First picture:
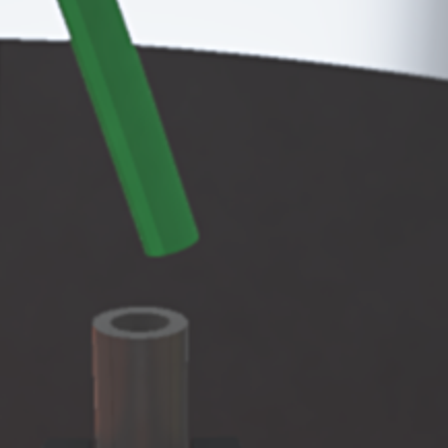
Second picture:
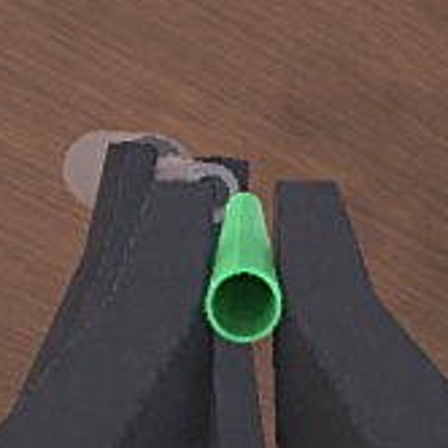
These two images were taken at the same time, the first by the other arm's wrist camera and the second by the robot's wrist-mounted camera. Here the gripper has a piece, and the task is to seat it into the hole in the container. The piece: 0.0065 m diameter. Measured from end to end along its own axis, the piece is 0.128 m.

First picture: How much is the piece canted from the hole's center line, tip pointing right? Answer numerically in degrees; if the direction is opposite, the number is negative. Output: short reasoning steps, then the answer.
Tip at (172, 244)
20 mm back along its center line: (117, 85)
If it were straight, that would be at (171, 75)
The difference has a component of 54.2 px left
At about 8.92 px/mm, that's 54.2 / 8.92 = 6.1 mm
Its tail end leans asin(6.1 / 20) = 18° that way, so its tip points right
Final answer: 18
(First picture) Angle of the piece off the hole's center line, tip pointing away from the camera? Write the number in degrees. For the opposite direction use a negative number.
3
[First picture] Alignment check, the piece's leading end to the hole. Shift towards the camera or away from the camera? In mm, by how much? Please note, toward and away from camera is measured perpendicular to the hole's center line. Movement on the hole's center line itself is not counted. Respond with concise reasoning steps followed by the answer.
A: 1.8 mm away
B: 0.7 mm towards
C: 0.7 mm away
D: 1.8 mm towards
The first picture: tip at (172, 244), hole at (140, 322)
The second picture: tip at (244, 209), hole at (211, 193)
Let g be the gap along the axis, d the offset away from the first picture's camera, and s the offset to the right in the first picture
s ≈ 3.9 mm
In the first picture it looks 9.2 mm out along the axis: 0.95 g + 0.33 d - 0.01 s = 9.2
In the second picture it looks 1.6 mm across the axis (down is positive): -1.0 d - 0.04 s = 1.6
Solving: g = 10.3 mm, d = -1.8 mm
Final answer: A
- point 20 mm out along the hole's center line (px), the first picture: (138, 161)
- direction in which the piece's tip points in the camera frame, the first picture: [0.32, 0.83, 0.45]
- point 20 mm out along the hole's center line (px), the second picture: (241, 200)
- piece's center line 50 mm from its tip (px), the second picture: (244, 231)
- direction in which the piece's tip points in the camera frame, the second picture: [0.02, -0.03, 1.00]
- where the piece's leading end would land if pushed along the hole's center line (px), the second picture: (228, 205)
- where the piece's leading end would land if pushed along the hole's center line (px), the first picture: (172, 326)
